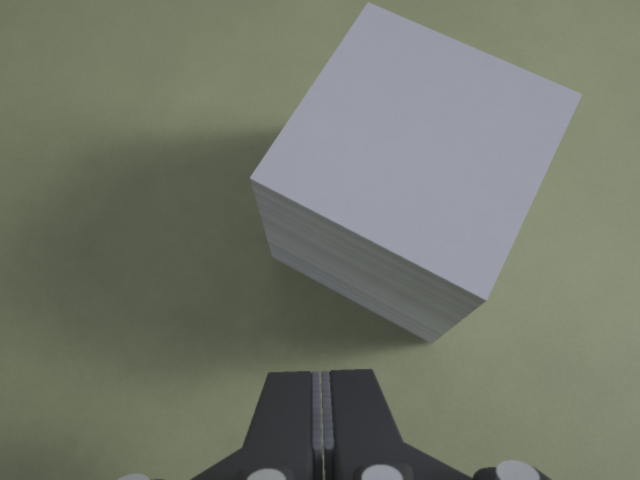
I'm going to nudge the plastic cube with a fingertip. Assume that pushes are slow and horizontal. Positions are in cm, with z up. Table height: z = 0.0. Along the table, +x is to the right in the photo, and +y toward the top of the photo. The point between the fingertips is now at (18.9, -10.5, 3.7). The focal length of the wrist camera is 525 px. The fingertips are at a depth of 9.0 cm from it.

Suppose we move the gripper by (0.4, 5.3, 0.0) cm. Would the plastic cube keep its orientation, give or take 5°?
No

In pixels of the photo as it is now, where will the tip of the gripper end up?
(341, 150)

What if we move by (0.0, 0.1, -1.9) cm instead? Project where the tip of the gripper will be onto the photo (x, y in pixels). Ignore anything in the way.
(322, 420)
